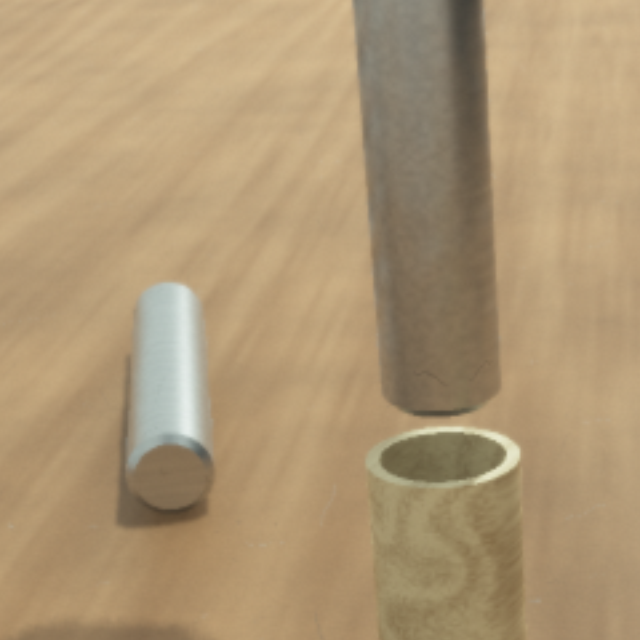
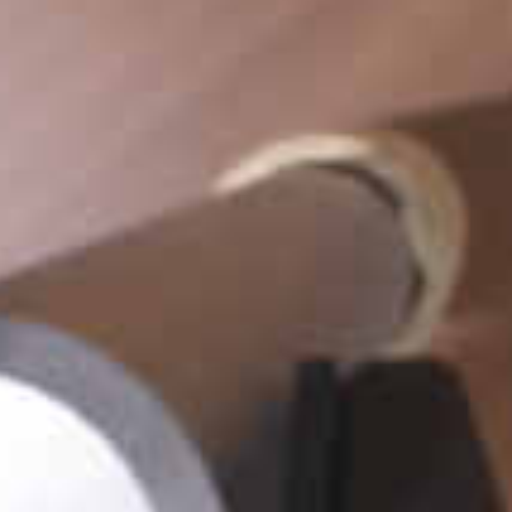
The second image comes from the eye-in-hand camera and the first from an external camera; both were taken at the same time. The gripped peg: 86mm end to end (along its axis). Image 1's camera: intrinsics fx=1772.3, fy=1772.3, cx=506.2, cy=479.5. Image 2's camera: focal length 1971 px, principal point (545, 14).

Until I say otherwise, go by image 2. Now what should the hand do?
It's lined up and straight, so guide it straight in.
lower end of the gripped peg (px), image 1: (442, 399)
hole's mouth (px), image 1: (442, 456)
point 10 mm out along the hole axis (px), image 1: (438, 379)
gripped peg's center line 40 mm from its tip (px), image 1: (422, 62)
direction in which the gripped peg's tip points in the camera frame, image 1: [0.04, 0.91, 0.41]
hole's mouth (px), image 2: (320, 266)
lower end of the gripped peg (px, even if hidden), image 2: (308, 271)
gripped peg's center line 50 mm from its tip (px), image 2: (183, 385)
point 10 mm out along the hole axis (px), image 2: (304, 280)
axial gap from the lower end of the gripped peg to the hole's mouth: 7.5 mm
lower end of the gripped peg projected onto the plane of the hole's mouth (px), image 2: (319, 262)
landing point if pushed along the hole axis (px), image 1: (445, 456)
